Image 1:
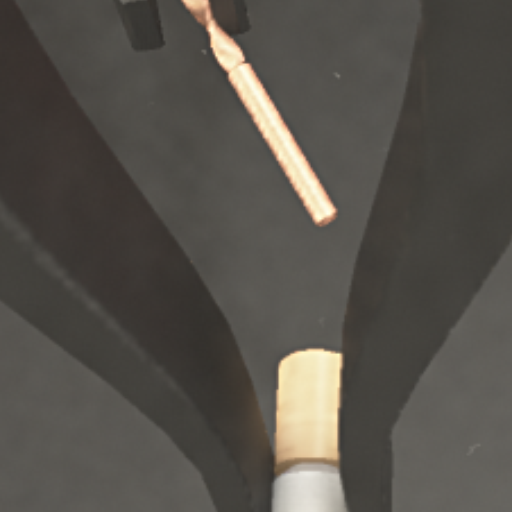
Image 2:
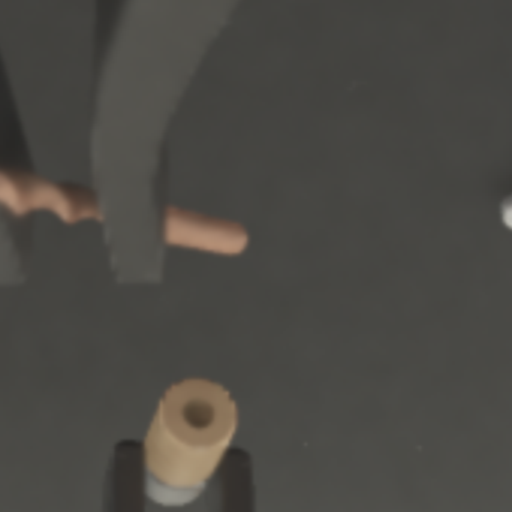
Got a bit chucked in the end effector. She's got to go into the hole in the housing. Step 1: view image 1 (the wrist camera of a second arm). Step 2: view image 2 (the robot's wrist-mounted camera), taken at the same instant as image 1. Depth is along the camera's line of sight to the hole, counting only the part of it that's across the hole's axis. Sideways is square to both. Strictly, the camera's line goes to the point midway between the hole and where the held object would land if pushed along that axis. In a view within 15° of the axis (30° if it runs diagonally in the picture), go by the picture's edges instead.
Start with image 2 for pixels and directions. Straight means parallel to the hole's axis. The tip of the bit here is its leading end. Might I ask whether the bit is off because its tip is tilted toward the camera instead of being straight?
No
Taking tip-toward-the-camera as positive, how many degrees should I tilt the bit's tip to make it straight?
35 degrees
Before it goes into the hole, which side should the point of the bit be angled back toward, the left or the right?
It should be angled back toward the left.
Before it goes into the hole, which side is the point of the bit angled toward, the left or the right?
It's angled toward the right.
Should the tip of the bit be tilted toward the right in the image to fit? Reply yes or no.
no
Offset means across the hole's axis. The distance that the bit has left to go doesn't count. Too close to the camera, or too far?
Too far.
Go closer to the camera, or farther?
Closer.
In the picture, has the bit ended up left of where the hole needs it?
Yes
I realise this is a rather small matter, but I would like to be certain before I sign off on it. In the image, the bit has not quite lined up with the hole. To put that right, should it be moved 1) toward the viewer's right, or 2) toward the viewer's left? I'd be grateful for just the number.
1
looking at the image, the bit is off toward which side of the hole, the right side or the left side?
the left side
